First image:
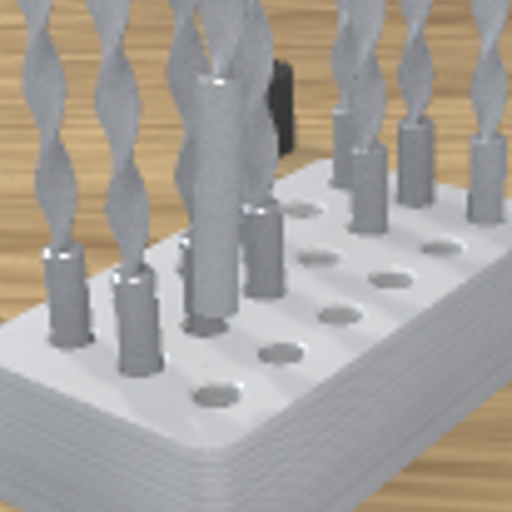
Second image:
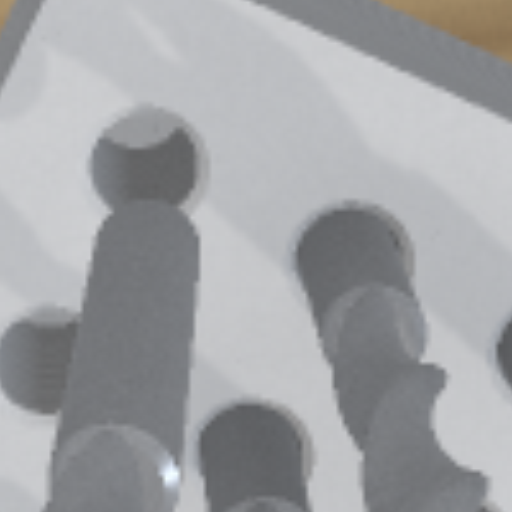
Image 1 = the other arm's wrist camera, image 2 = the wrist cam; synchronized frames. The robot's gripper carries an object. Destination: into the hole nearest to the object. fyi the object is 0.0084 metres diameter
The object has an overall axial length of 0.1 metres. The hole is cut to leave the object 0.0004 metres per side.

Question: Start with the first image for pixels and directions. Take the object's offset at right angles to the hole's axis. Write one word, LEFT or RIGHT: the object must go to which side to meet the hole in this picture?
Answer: LEFT
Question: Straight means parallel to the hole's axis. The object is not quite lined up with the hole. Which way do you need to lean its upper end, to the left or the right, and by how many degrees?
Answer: To the left, 5°
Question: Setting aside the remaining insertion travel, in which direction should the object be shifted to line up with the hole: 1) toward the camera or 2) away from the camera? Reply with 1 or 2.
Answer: 1
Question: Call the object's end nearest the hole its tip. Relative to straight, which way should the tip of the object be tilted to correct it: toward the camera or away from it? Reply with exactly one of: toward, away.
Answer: away
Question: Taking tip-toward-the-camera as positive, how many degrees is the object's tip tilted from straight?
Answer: 2 degrees
